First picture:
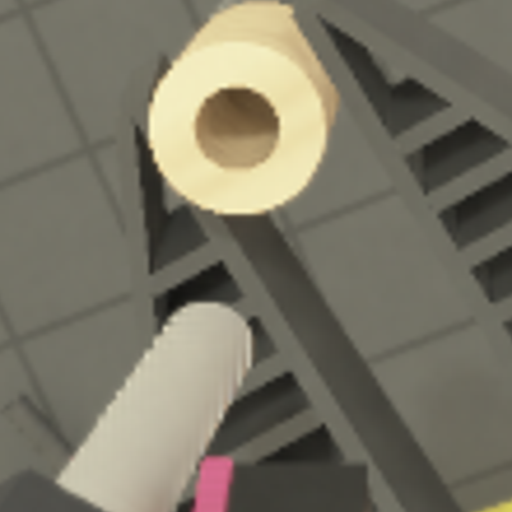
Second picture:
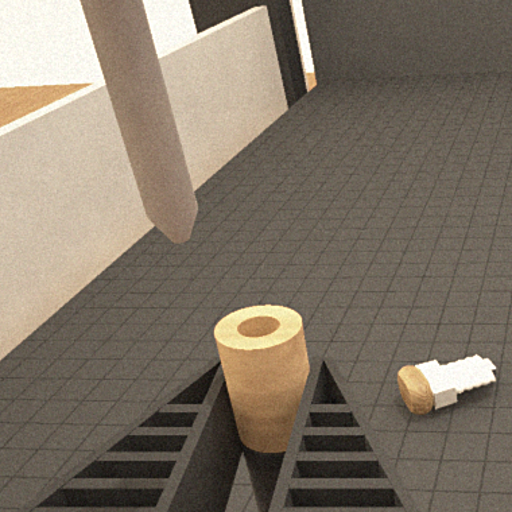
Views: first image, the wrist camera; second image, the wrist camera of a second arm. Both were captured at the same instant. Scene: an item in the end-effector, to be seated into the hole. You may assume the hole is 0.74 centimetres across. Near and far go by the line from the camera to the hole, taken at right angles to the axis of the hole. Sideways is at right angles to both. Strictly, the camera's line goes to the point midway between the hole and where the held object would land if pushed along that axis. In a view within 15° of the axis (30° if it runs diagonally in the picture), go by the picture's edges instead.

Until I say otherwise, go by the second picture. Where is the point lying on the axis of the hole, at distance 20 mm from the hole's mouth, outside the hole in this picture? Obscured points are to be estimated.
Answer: (236, 218)
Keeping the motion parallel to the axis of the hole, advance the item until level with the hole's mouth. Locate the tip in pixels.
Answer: (211, 359)
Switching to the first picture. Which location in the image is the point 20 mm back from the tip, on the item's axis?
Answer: (167, 411)
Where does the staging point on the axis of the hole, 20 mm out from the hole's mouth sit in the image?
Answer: (209, 181)
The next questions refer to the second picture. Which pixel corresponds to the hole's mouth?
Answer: (258, 326)
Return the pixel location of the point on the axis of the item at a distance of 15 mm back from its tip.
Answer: (150, 135)
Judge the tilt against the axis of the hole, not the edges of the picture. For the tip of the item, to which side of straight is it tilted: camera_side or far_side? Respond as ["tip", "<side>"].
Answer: ["tip", "camera_side"]
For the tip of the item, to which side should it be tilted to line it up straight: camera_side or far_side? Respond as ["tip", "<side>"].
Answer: ["tip", "far_side"]
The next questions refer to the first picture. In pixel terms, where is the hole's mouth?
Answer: (237, 128)
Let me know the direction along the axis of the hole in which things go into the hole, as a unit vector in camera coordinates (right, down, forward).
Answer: [-0.02, -0.16, 0.99]
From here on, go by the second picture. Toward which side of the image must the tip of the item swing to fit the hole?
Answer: Left
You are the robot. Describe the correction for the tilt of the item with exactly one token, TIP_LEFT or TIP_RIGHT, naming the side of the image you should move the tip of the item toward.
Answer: TIP_LEFT
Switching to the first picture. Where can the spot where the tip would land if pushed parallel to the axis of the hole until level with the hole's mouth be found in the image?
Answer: (245, 262)
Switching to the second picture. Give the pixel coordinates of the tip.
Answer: (180, 239)
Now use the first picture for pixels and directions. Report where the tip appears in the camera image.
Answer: (217, 331)
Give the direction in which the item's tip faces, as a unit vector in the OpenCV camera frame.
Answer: [0.04, -0.15, 0.99]
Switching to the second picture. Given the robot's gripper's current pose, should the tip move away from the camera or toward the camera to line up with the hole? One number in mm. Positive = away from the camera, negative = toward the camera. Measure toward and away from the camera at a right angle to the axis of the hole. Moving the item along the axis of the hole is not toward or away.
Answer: +7.9
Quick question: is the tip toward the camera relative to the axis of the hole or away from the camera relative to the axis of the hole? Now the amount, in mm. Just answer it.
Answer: toward, 7.9 mm
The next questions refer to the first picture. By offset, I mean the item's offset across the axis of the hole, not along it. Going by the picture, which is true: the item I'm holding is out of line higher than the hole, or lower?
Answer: lower
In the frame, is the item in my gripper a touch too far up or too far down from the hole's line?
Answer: down
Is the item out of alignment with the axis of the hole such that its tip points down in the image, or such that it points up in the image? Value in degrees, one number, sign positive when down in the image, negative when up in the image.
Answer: 0
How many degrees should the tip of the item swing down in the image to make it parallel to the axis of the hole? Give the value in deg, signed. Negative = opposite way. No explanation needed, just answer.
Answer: 0
